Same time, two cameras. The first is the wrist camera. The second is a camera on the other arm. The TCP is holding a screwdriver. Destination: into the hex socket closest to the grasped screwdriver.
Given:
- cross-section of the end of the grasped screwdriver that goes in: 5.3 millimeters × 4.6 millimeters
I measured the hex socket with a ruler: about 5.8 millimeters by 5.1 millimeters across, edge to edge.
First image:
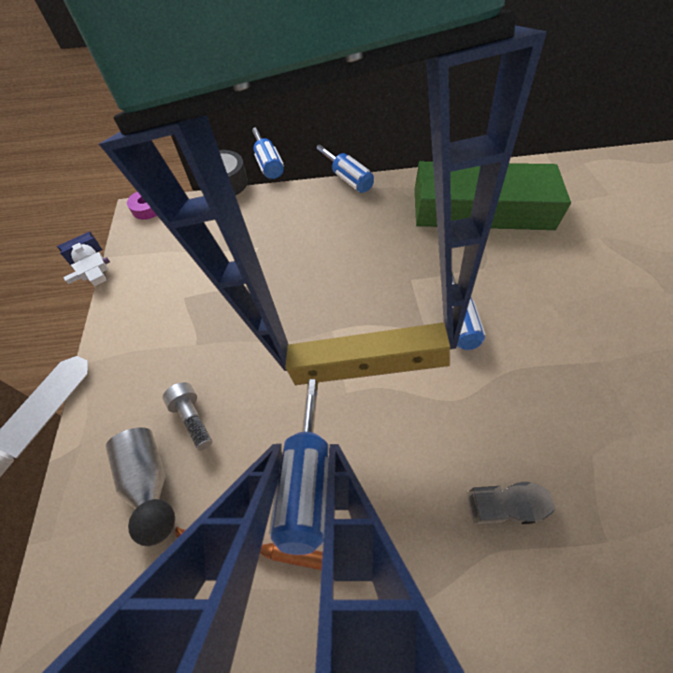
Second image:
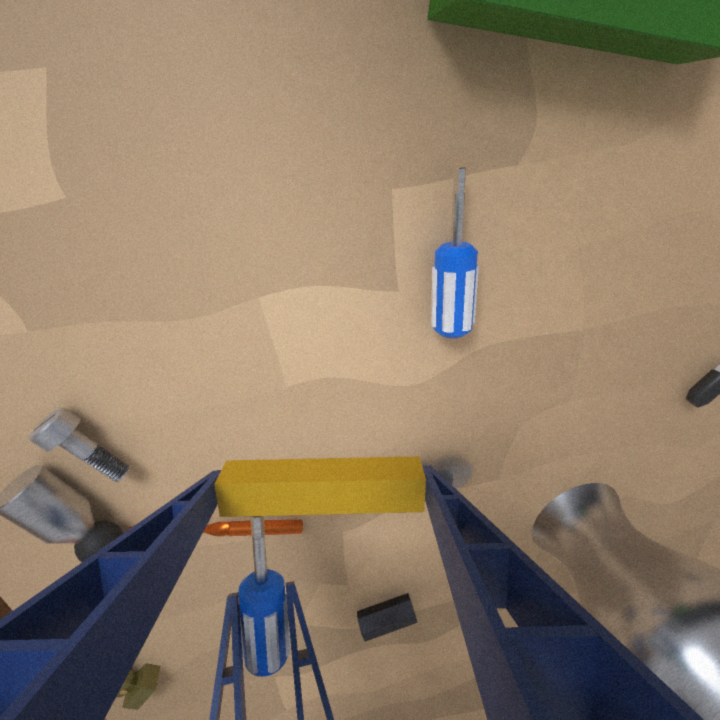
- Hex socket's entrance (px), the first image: x=313, y=373
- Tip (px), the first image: x=312, y=381
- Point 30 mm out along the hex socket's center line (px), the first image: x=310, y=427
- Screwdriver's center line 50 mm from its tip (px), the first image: x=303, y=478
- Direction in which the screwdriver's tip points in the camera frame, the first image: [0.04, -0.70, 0.71]
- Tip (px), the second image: x=256, y=514
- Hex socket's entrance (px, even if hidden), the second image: x=255, y=506
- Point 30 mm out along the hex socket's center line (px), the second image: x=262, y=564
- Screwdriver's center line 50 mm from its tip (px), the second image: x=263, y=613
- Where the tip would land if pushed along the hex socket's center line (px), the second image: x=255, y=505
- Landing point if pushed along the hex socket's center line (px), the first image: x=313, y=374

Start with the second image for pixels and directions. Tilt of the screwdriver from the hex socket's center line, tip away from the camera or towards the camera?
Away

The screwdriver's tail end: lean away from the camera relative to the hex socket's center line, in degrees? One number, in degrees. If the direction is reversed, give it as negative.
-4.9

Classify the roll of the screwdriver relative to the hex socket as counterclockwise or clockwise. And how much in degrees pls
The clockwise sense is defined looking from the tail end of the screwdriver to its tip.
Hard to tell from this view: somewhere between 24.0° clockwise and 4.0° counterclockwise. A closer look or another angle would help.

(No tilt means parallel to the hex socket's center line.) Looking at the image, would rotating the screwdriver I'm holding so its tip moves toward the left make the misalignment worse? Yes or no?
No
